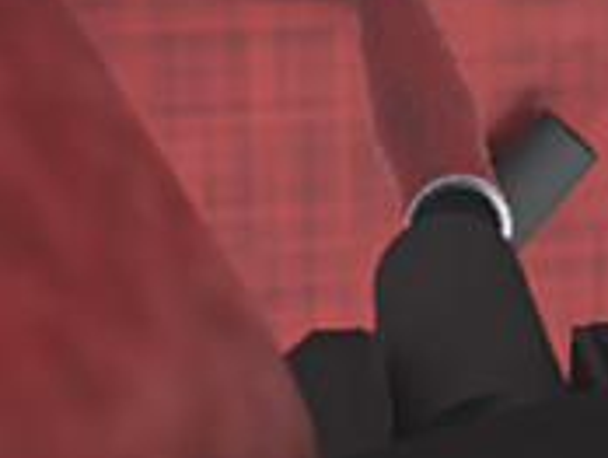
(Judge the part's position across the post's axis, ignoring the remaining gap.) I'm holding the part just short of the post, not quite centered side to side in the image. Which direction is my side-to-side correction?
Rightward.
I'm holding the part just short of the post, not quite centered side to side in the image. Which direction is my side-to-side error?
Leftward.
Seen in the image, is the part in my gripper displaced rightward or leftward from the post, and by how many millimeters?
Leftward, 2.6 mm
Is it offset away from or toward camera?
Away
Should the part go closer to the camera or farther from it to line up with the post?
Closer
